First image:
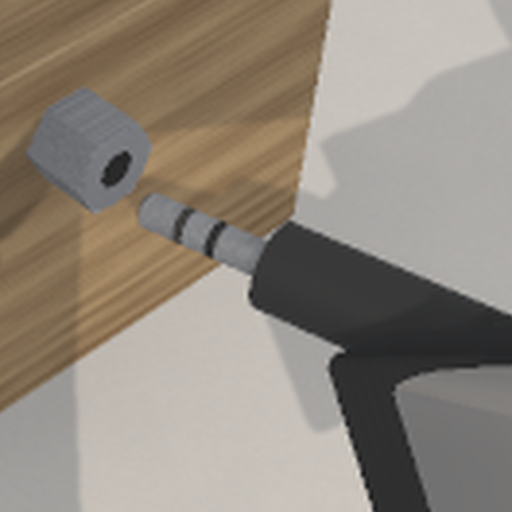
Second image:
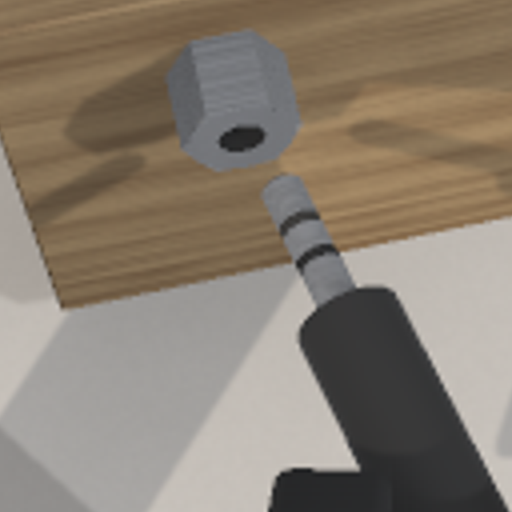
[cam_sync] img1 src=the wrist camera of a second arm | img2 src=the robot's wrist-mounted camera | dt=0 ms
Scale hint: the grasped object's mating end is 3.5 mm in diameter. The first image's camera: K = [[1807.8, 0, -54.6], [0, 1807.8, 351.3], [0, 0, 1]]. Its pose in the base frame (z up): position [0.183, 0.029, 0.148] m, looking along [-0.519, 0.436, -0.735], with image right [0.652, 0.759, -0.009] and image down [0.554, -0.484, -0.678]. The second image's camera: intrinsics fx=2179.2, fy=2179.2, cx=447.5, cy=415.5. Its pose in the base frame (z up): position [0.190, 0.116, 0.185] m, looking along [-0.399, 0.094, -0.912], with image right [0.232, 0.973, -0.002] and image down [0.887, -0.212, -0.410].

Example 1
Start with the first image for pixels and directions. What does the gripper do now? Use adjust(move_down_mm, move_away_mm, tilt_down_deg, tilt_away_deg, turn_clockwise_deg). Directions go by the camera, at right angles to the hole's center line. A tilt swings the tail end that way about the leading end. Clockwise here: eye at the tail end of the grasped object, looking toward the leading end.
adjust(-1.3, -5.1, 11, -4, 0)
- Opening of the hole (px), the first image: [116, 169]
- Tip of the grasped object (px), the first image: [144, 207]
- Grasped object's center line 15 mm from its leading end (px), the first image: [283, 269]
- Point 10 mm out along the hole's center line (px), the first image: [194, 225]
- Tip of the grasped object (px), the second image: [279, 184]
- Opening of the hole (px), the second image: [242, 138]
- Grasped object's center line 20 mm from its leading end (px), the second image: [379, 381]
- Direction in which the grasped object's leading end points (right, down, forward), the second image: [-0.42, -0.80, 0.43]
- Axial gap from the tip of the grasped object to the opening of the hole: 1.9 mm
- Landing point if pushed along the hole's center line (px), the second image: [274, 164]
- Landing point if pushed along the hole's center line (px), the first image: [130, 197]
